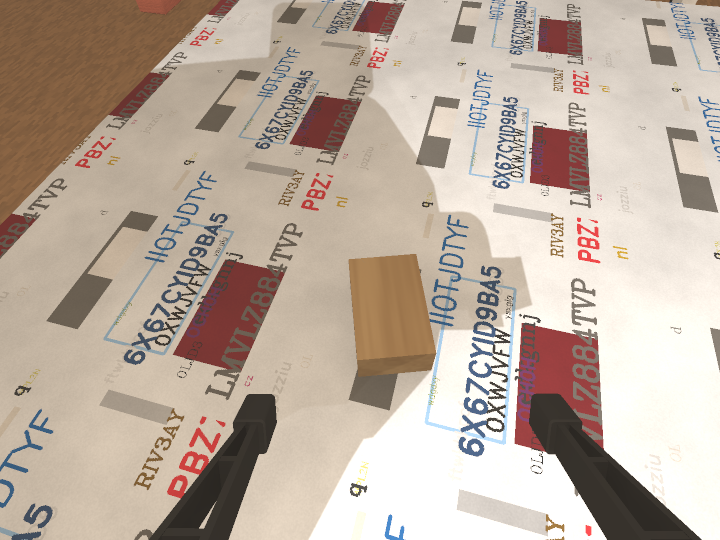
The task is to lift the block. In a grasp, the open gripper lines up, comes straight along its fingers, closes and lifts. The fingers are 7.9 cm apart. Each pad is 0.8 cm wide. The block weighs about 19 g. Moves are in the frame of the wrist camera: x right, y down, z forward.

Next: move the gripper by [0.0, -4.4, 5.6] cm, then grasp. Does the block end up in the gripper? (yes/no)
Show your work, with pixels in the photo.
Open fingertips: [300, 268] and [478, 267]
Their height above the table: 2.7 cm
Way in: clear.
Between the pads: nothing. They close 0.7 cm to the side of it.
Answer: no

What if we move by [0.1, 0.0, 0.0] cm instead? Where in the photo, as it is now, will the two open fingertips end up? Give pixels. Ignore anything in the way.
[279, 409] and [532, 409]

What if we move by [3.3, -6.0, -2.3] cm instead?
[385, 207] and [691, 204]

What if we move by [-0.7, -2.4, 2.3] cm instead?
[268, 323] and [484, 322]

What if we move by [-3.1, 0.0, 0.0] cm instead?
[177, 409] and [429, 409]
